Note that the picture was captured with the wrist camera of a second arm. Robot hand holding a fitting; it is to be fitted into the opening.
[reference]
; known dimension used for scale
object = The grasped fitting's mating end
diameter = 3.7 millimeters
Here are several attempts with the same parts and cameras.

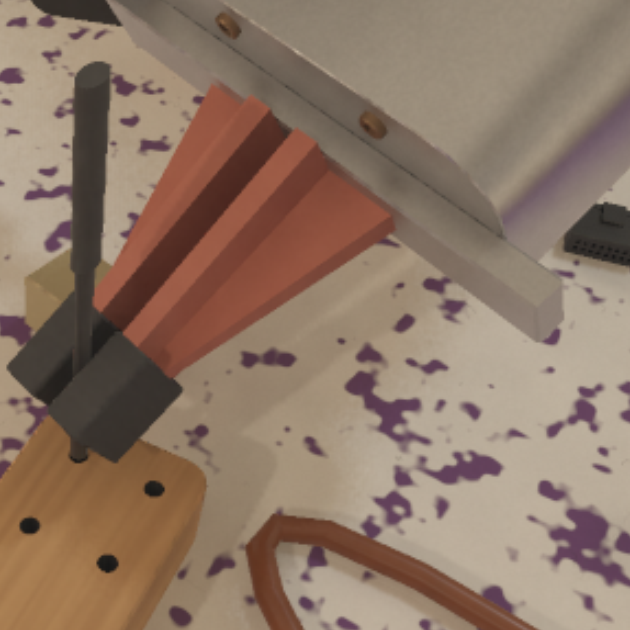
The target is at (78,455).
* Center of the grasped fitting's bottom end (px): (78,452)
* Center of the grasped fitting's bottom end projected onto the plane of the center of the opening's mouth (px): (78,455)

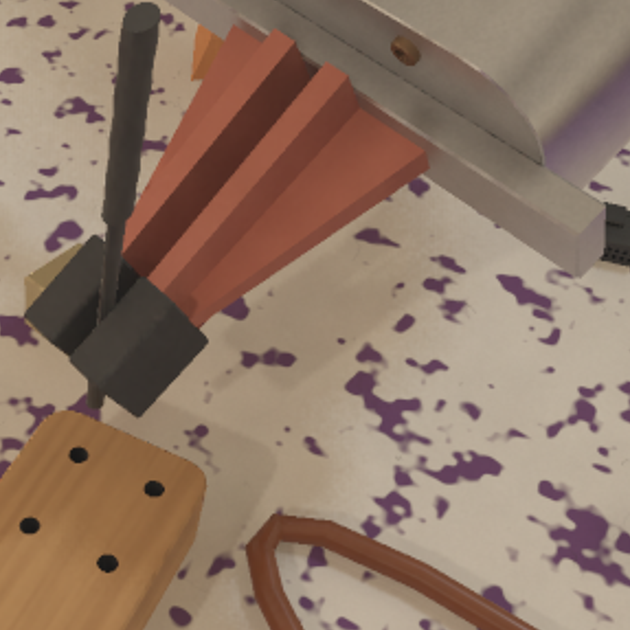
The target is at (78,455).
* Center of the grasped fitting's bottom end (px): (95,402)
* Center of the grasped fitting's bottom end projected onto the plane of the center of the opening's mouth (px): (93,433)

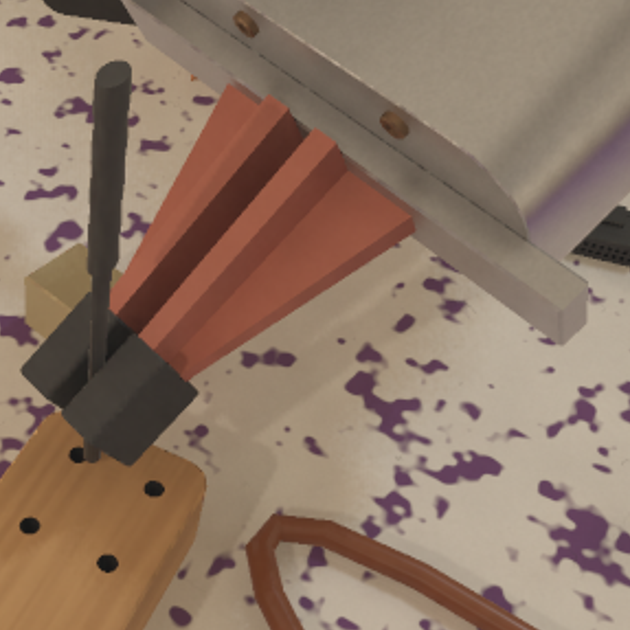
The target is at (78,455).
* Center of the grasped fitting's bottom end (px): (91,456)
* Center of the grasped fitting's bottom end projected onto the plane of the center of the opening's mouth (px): (91,462)

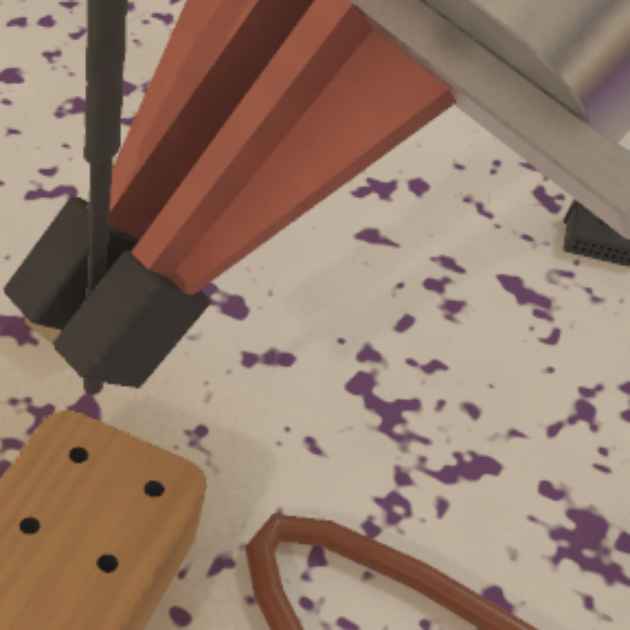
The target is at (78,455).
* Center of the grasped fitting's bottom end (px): (92,387)
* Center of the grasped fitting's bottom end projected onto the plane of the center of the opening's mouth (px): (88,465)

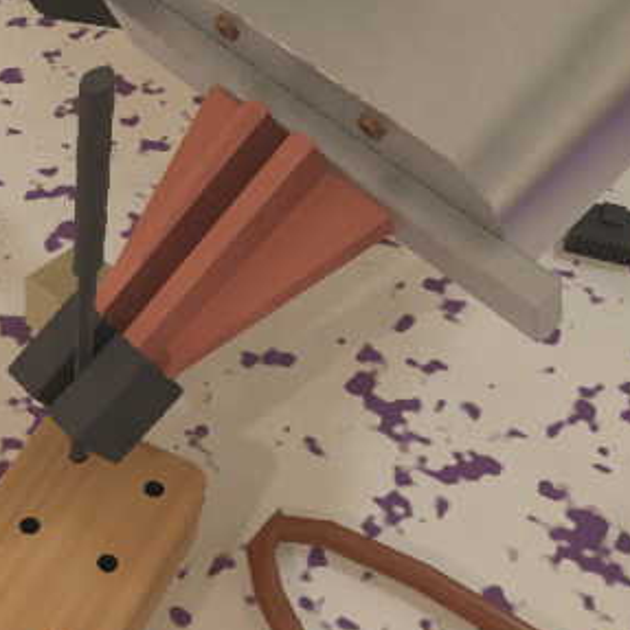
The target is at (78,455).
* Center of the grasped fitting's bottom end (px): (79,454)
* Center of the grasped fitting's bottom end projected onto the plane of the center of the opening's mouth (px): (79,454)

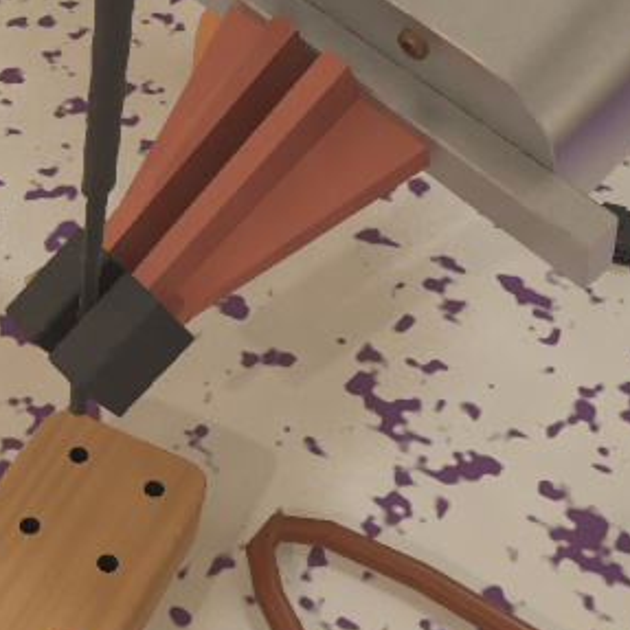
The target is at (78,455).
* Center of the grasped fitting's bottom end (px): (78,409)
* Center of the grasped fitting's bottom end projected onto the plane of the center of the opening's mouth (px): (76,460)

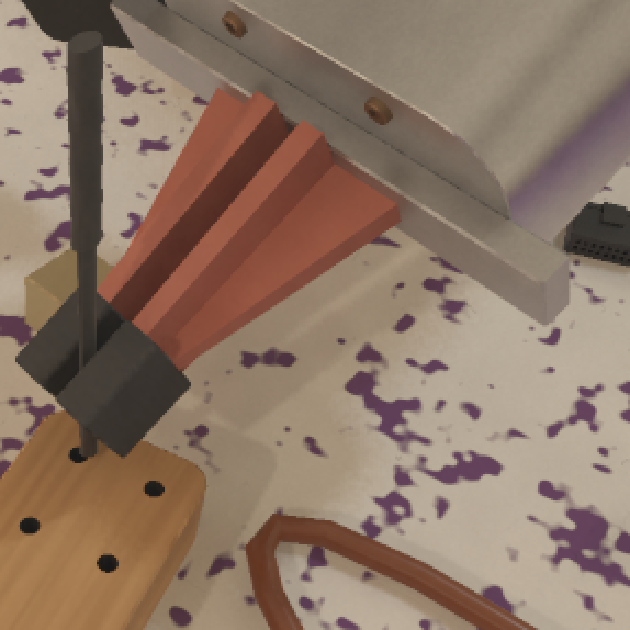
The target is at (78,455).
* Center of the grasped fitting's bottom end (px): (88,451)
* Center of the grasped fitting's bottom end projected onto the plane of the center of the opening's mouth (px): (88,455)

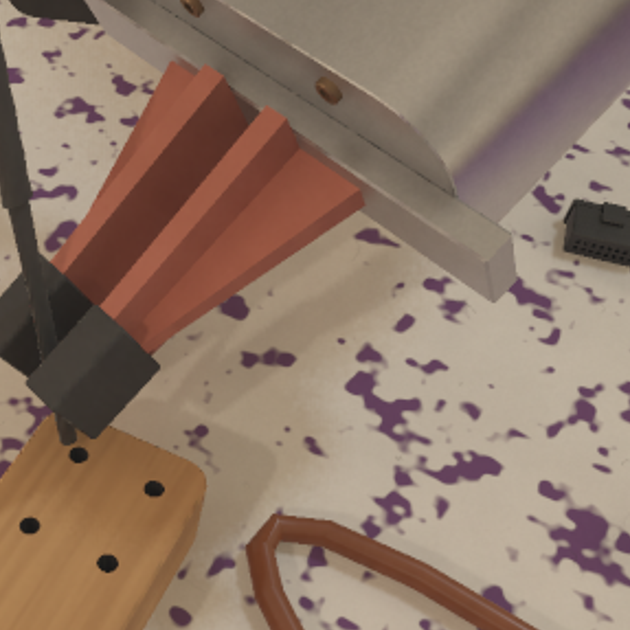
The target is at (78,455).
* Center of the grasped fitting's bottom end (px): (68,440)
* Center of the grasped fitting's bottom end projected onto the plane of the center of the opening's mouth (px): (68,445)
